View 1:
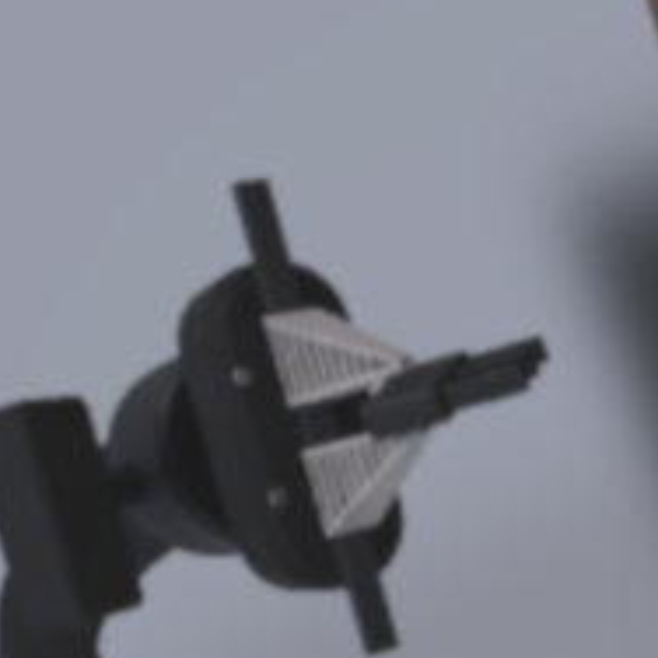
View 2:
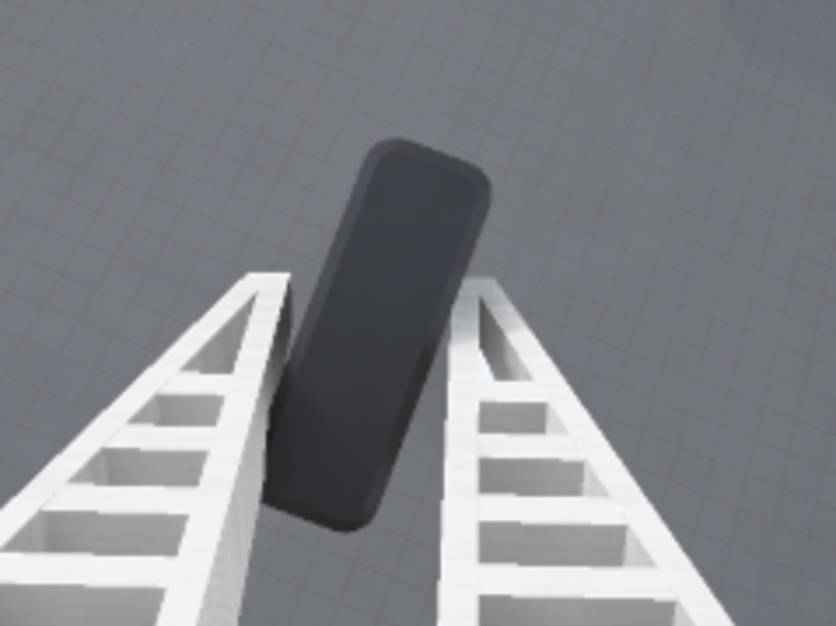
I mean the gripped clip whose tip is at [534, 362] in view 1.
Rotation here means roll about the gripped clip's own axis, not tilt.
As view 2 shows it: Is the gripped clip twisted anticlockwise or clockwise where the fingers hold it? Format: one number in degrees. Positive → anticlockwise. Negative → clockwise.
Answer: -18.9
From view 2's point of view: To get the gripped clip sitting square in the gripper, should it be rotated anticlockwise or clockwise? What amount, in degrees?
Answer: anticlockwise, 18.9 degrees
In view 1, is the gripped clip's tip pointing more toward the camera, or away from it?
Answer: toward
